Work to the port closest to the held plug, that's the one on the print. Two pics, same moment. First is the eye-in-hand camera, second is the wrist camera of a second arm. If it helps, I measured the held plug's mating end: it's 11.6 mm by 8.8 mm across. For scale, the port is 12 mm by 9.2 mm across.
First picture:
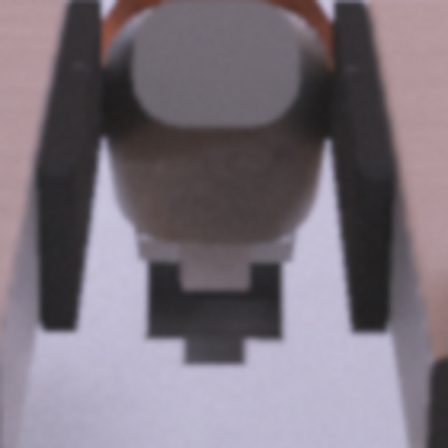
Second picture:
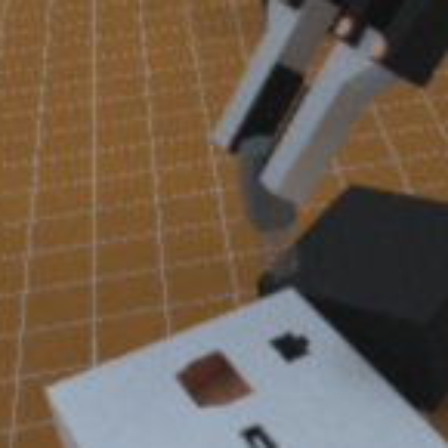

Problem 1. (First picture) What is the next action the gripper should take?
It's lined up and straight, so slide it straight in.
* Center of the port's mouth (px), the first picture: [214, 300]
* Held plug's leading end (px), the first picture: [215, 219]
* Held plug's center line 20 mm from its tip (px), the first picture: [216, 142]
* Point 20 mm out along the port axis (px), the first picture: [215, 244]
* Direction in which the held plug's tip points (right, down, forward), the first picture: [0.00, 0.34, 0.94]
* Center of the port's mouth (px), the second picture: [289, 347]
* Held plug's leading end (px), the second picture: [277, 265]
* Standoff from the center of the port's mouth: 28.1 mm
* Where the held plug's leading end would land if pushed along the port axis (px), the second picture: [289, 347]
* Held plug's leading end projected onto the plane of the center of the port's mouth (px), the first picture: [215, 302]
